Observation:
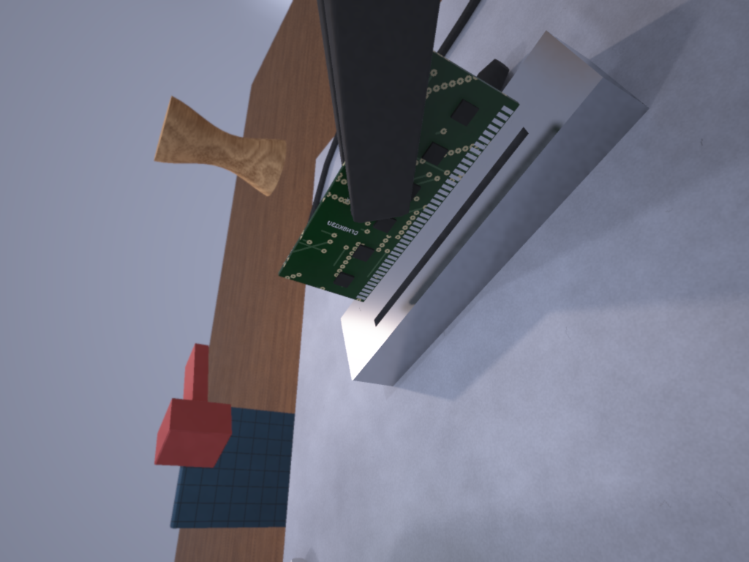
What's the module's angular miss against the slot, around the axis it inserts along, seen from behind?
2 degrees clockwise
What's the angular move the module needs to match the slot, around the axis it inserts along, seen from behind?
2 degrees counterclockwise
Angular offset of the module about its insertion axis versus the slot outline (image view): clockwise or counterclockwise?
clockwise
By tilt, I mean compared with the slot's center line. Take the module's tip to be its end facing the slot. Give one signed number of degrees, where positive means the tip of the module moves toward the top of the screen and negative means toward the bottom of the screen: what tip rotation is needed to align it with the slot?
3
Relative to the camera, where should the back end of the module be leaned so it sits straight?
Toward the camera
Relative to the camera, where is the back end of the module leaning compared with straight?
Away from the camera
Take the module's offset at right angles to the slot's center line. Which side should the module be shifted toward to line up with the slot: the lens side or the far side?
the far side
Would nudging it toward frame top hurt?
Yes
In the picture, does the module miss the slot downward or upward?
It misses upward in the picture.
